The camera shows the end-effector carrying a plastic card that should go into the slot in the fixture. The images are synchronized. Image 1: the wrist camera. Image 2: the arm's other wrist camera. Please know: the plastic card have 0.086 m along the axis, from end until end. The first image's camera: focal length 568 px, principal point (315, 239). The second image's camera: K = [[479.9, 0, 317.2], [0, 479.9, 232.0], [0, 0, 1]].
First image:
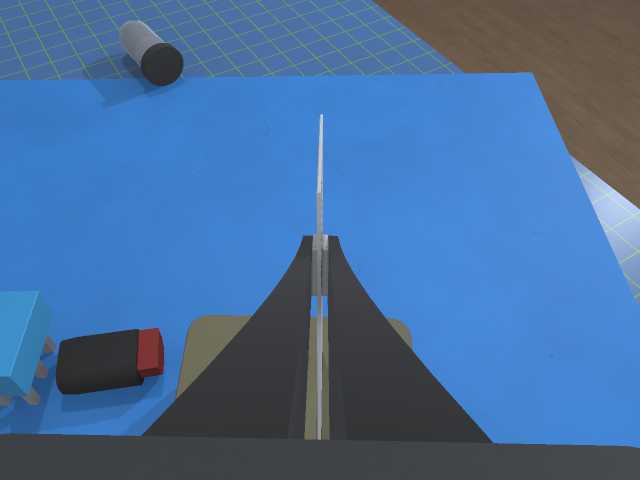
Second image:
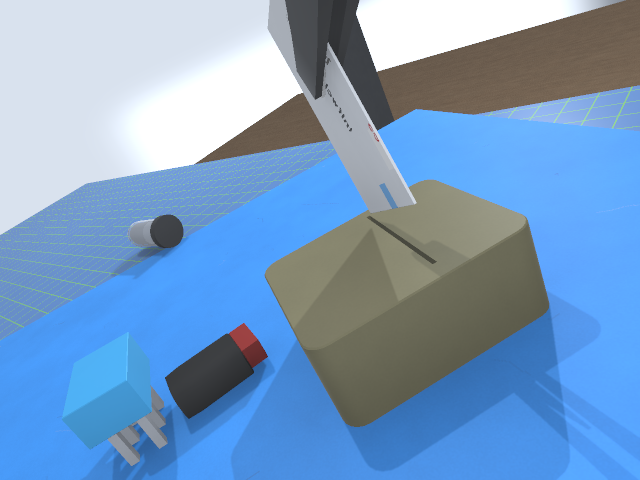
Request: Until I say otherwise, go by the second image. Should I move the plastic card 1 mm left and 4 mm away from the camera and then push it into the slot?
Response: Not yet. Swing the plastic card's top 7 deg right and 20 deg towards the camera, pivoting on its tip. Then make that move, and guide it straight in.
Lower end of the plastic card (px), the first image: (320, 395)
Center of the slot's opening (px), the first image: (319, 399)
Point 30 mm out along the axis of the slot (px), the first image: (320, 360)
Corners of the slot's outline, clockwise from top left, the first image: (318, 332), (322, 332), (320, 478), (315, 478)
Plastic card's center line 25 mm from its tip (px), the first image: (320, 335)
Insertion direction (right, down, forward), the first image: [0.00, 0.63, 0.78]
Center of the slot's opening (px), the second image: (396, 236)
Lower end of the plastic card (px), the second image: (390, 209)
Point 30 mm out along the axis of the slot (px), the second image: (368, 167)
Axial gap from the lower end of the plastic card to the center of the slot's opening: 14 mm
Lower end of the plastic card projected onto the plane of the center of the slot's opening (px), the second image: (402, 239)
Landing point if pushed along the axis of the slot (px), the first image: (319, 411)
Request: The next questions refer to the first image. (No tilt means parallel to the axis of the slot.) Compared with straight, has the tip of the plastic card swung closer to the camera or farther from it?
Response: closer
